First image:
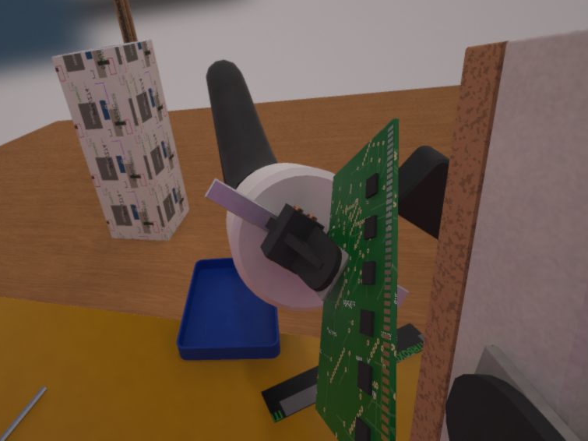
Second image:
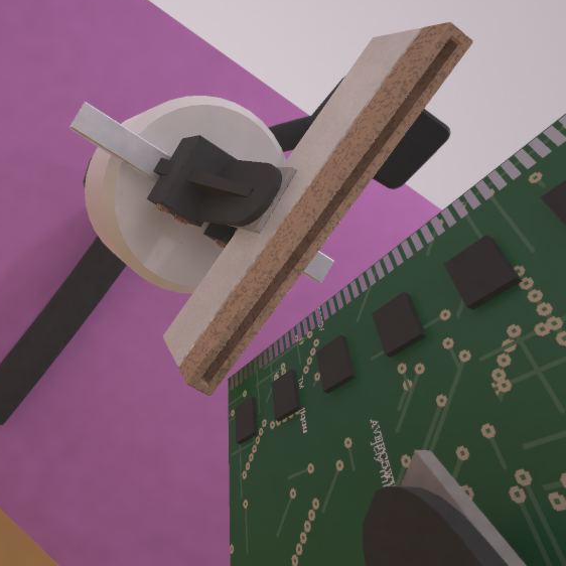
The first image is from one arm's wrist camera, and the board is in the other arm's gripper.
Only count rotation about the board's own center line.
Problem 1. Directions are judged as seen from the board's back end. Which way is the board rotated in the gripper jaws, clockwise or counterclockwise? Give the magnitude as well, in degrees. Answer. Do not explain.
Clockwise, 17°

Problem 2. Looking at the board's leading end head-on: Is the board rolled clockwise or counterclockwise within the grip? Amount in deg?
Counterclockwise, 17°

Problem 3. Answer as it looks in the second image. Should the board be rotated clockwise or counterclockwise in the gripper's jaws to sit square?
Counterclockwise
